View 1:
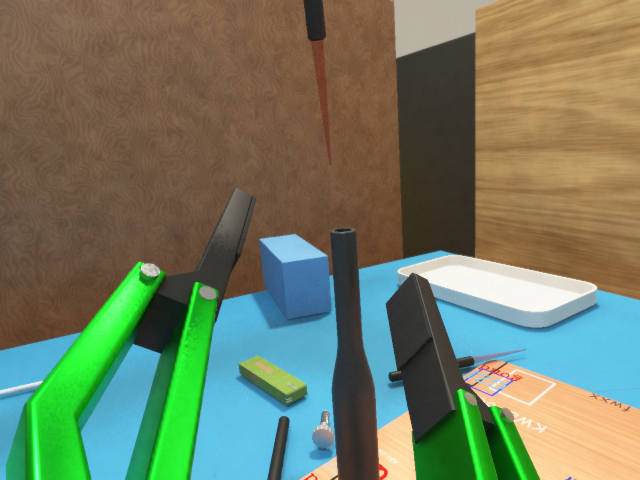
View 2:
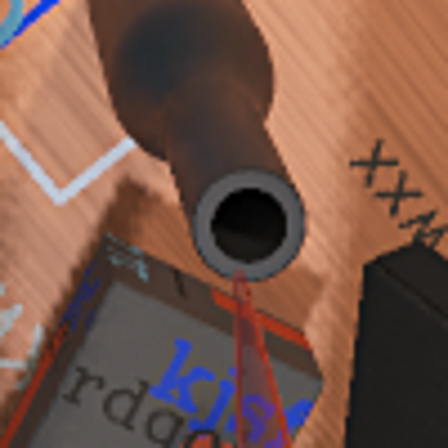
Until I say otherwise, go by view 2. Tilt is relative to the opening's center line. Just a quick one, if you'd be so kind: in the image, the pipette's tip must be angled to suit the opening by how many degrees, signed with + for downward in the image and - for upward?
+5°
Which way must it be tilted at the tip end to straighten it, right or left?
left
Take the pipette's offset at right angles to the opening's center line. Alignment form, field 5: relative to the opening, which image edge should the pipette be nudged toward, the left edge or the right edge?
Right edge
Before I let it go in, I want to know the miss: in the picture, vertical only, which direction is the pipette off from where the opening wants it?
Up
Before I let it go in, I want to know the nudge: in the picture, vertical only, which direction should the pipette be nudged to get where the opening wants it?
Down
